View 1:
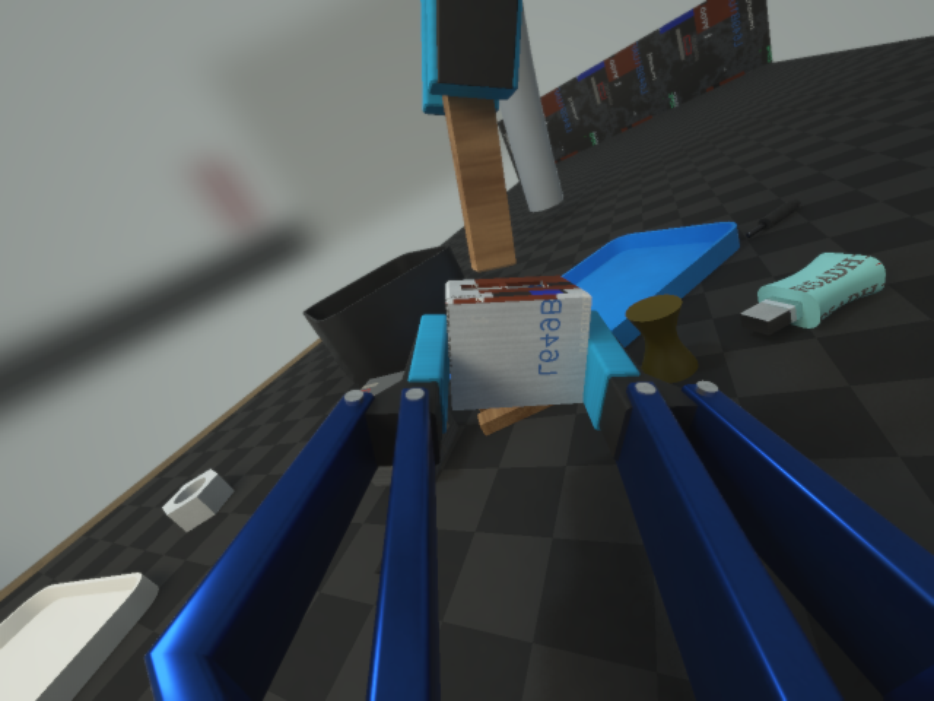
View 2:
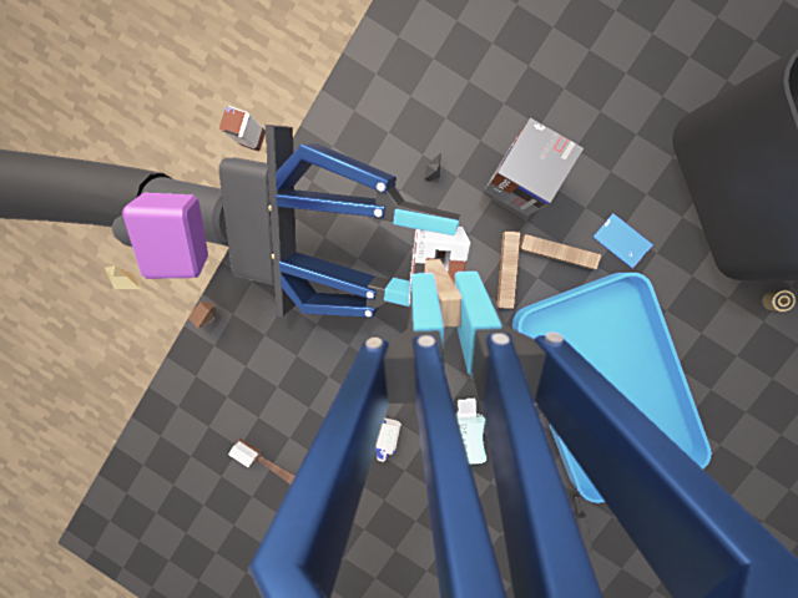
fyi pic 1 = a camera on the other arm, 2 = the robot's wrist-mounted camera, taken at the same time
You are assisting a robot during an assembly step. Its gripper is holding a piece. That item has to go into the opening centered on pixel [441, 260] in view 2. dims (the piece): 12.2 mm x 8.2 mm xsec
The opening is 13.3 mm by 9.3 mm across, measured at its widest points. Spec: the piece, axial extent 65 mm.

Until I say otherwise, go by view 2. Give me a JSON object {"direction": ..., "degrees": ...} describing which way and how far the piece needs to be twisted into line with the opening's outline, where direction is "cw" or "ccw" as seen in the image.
{"direction": "cw", "degrees": 7.6}

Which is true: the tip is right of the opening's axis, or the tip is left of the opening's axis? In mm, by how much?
Left, 6.0 mm

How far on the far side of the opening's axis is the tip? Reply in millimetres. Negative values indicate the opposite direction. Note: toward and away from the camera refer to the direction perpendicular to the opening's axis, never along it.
2.2

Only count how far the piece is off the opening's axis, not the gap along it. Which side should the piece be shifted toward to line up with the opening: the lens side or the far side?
the lens side

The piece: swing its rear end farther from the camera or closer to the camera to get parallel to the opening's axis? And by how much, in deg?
Farther, 7.0°

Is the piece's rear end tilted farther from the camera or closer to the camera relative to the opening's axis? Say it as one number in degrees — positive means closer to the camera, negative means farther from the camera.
7.0
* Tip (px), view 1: x=493, y=267
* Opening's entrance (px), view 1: x=481, y=286
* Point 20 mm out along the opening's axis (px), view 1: x=479, y=222
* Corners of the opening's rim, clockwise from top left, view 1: x=460, y=284, x=499, y=283, x=503, y=288, x=461, y=290
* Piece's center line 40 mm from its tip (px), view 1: x=471, y=123
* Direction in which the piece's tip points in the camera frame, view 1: [0.18, 0.93, 0.32]
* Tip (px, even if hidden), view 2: x=432, y=270
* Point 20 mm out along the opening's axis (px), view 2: x=444, y=274
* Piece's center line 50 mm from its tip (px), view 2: x=445, y=299
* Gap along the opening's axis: 6.8 mm
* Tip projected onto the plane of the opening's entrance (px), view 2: x=432, y=265
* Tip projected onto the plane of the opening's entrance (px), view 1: x=494, y=289
